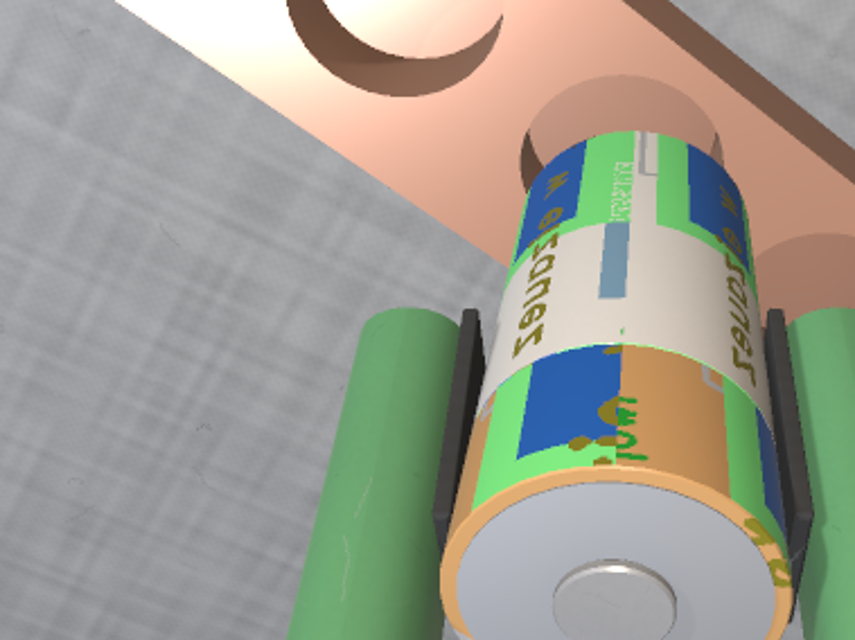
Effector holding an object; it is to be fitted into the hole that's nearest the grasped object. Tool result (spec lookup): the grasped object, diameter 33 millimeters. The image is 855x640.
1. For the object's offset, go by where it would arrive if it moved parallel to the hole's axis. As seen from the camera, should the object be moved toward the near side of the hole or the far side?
far
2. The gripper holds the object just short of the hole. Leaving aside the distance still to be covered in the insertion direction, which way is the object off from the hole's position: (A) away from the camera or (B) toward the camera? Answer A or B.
B
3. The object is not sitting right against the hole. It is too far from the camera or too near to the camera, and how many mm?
Too near to the camera, by 2 mm.
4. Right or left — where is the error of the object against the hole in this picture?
Right
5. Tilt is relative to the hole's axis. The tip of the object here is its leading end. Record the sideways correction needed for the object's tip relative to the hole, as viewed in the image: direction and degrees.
Left, 2.0°
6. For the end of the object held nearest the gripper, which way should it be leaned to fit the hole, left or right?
right
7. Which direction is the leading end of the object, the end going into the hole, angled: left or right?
right
